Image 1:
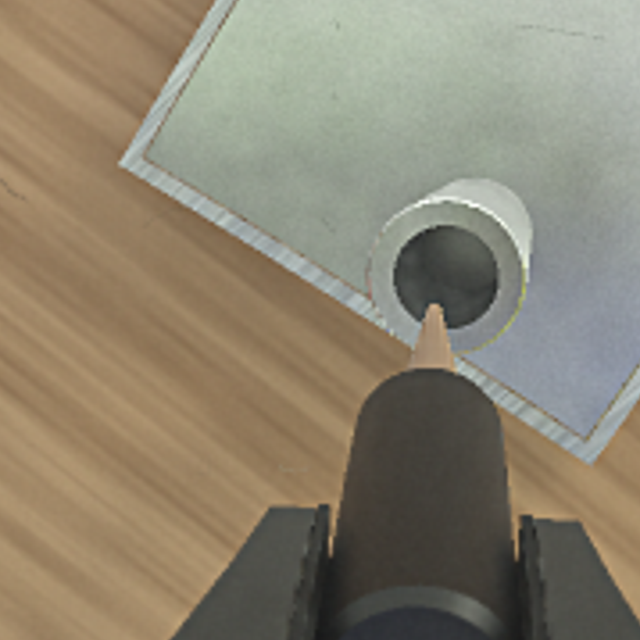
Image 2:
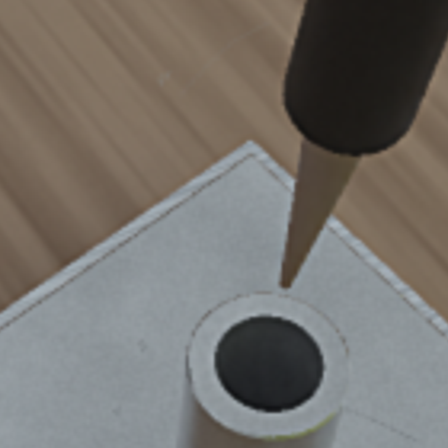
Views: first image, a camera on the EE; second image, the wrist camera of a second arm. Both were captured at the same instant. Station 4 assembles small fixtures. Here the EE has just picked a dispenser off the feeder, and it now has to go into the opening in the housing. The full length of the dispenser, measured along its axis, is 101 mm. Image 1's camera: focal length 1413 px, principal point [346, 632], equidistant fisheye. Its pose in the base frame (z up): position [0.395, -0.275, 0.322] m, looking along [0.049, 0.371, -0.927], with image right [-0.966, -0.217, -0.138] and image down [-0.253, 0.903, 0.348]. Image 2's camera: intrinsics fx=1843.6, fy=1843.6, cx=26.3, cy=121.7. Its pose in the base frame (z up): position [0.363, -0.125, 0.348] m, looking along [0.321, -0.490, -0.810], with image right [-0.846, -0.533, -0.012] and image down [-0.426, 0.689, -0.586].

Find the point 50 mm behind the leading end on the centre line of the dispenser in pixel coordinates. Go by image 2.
[347, 101]
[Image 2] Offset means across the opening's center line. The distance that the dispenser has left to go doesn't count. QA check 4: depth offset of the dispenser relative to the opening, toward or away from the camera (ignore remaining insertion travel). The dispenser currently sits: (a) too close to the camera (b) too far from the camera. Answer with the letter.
a
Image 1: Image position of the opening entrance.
[446, 277]
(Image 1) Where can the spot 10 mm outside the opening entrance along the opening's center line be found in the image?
[441, 284]
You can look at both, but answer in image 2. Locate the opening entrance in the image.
[269, 363]
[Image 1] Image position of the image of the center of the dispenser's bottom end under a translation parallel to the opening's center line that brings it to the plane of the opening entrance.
[447, 288]
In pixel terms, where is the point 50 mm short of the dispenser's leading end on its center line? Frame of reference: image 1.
[428, 434]
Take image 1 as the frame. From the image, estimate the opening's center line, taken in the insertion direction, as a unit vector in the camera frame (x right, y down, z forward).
[0.14, -0.35, 0.93]
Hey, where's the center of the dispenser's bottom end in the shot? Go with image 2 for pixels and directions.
[285, 283]
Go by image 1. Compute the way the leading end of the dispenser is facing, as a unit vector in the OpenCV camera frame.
[0.07, -0.46, 0.89]
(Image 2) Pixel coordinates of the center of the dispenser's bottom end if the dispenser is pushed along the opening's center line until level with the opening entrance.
[267, 373]
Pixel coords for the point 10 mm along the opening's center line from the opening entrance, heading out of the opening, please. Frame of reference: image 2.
[275, 328]
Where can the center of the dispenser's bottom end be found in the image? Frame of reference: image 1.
[434, 309]
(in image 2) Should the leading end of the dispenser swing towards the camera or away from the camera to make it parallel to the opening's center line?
towards
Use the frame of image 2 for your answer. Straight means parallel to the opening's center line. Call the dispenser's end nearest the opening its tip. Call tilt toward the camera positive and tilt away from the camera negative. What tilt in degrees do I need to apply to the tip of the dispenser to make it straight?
+7°
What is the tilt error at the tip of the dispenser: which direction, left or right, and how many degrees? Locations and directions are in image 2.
Left, 3°
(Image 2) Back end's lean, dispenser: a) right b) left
a
